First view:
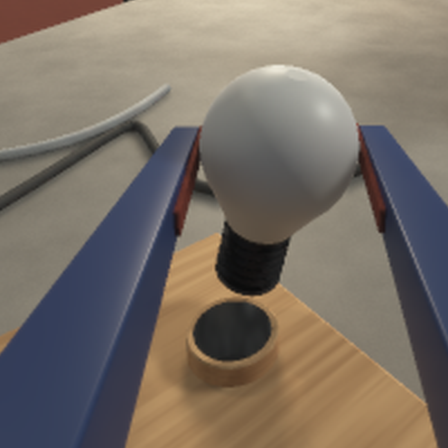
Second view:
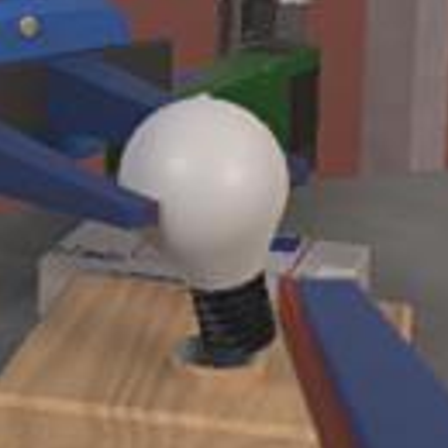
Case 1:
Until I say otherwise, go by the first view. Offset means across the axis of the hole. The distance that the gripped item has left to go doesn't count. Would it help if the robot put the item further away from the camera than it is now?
No
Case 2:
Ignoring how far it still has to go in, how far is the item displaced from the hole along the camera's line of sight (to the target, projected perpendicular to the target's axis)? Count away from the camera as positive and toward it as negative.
+11 mm
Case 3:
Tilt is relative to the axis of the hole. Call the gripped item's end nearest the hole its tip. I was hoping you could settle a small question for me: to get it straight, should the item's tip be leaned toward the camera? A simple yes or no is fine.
Yes
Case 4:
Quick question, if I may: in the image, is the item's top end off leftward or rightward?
It is off 12° rightward.
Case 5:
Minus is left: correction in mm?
-4 mm
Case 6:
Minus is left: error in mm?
4 mm
